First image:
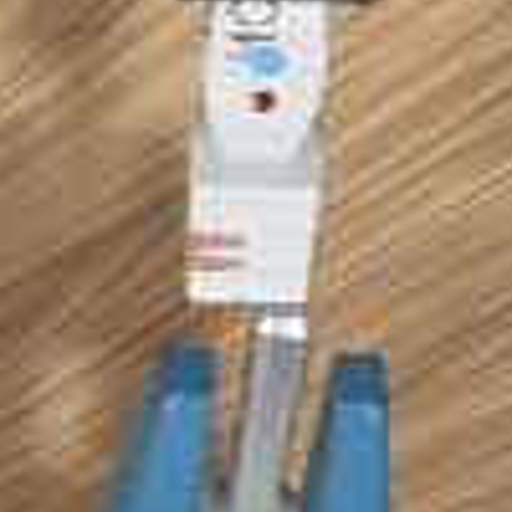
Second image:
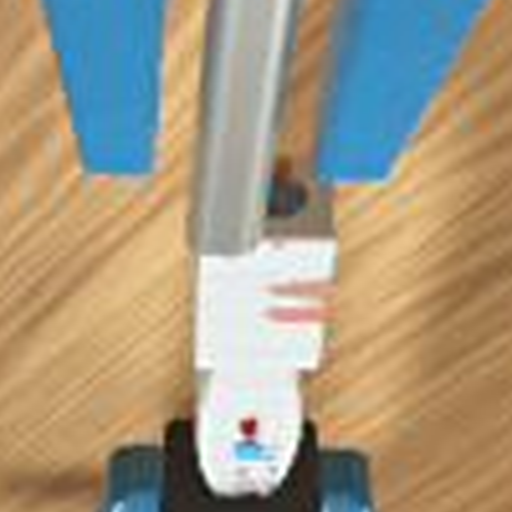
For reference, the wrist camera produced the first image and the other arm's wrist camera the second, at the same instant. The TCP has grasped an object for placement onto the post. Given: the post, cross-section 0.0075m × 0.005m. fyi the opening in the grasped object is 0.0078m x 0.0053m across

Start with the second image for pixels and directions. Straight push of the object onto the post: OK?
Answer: No. Tilt the object's rear end 2.7° left and 2.7° away from the camera, pivoting on its leading end. Move the object 4 mm left and 7 mm toward the camera. Then slide it straight on.
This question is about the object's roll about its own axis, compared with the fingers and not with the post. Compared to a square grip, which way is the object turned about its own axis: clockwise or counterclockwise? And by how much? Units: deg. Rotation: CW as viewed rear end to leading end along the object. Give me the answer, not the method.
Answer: 0.0°
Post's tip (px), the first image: (286, 310)
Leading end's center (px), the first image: (245, 262)
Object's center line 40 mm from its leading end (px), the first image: (265, 30)
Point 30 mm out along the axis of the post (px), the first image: (318, 135)
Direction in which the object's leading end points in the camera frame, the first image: [0.00, 0.56, 0.83]
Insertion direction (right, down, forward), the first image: [-0.04, 0.60, 0.80]
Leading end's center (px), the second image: (267, 197)
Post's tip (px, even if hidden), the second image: (221, 243)
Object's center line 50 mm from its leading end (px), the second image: (243, 462)
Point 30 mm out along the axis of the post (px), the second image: (200, 400)
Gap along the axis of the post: 1 mm
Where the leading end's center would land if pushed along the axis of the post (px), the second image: (267, 193)
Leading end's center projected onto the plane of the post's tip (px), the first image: (245, 266)
